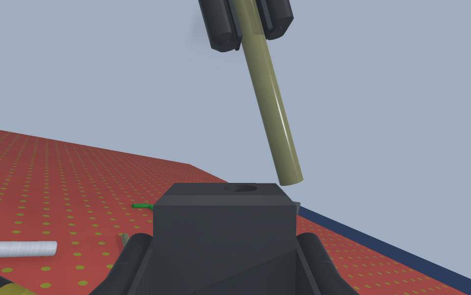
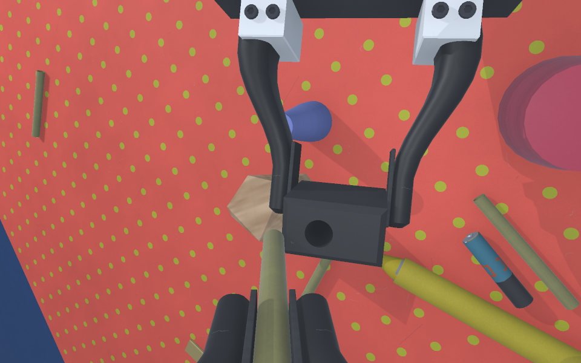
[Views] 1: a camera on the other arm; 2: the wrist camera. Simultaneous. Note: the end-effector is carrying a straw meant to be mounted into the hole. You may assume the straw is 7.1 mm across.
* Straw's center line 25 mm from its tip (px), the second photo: x=273, y=274
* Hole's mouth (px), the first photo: x=240, y=188
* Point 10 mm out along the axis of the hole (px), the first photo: x=240, y=152
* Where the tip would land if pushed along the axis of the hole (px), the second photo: x=274, y=238

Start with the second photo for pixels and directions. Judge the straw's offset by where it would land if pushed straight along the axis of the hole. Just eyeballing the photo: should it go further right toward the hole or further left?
It should go further right.

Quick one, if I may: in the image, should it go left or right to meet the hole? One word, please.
right
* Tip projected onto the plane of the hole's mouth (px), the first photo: x=291, y=185
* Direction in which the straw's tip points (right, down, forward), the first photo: [0.27, 0.96, 0.03]
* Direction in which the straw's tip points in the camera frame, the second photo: [-0.04, -0.19, 0.98]

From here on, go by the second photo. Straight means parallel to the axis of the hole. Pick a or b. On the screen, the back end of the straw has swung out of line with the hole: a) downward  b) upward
a
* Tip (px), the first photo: x=291, y=181

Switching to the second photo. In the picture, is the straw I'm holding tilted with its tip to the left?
Yes

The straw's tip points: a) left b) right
a
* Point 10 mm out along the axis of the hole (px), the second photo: x=313, y=244

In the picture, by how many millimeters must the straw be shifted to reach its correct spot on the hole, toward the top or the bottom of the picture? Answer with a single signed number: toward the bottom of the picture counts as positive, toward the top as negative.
-2.8 mm
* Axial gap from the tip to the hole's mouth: 0.0011 m
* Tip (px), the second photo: x=273, y=239
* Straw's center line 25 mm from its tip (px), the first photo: x=269, y=99
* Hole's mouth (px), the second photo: x=318, y=233

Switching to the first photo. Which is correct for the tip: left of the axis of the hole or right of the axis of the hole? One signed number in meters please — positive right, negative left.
+0.0145

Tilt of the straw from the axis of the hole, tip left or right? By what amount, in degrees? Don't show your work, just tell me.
16° right

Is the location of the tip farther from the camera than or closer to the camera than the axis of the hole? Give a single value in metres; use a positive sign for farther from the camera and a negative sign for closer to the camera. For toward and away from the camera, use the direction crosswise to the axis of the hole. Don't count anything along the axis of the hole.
+0.0057
